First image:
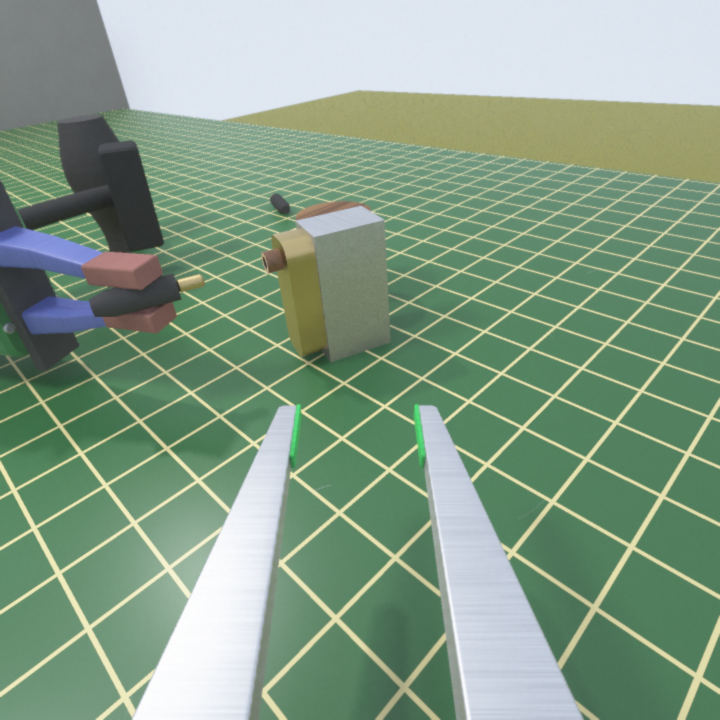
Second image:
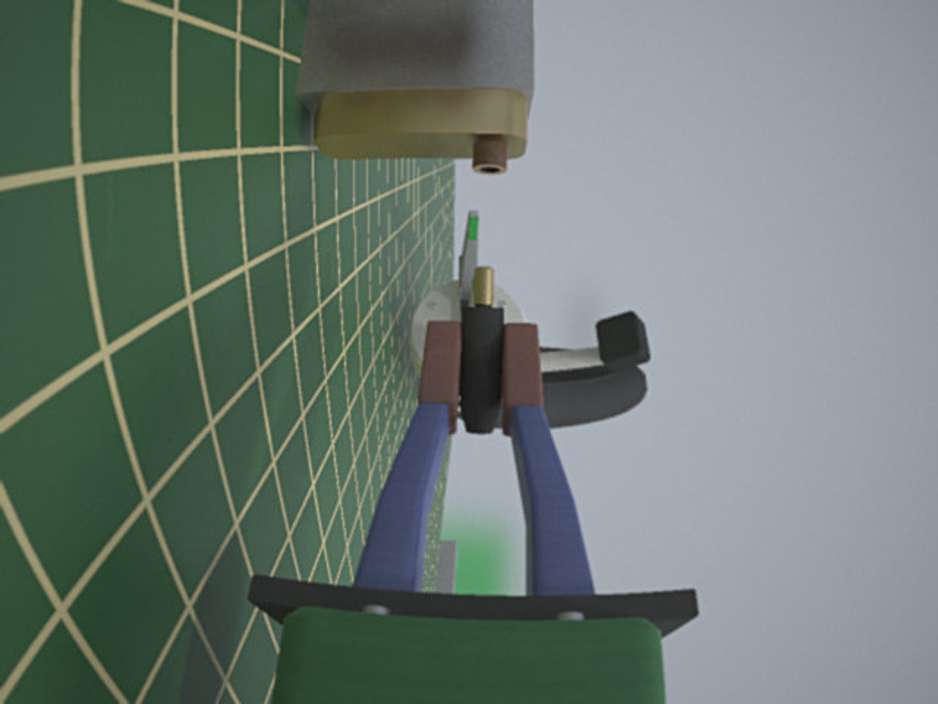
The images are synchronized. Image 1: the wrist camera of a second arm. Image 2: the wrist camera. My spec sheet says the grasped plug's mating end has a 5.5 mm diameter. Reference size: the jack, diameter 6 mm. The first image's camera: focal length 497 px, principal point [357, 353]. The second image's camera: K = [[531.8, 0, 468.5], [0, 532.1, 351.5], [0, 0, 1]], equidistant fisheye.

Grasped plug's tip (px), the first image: [203, 279]
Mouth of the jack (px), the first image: [264, 263]
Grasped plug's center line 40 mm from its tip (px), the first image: [104, 304]
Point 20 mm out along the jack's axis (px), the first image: [220, 274]
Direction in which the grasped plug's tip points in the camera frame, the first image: [0.90, -0.30, 0.31]
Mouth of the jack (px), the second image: [489, 169]
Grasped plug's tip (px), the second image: [484, 266]
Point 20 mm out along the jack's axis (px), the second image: [487, 239]
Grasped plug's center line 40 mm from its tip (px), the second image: [479, 414]
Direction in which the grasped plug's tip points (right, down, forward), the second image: [0.03, -1.00, -0.04]
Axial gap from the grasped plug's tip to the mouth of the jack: 27.6 mm
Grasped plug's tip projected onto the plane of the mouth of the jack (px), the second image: [486, 169]
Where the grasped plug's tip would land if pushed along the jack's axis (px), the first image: [265, 264]
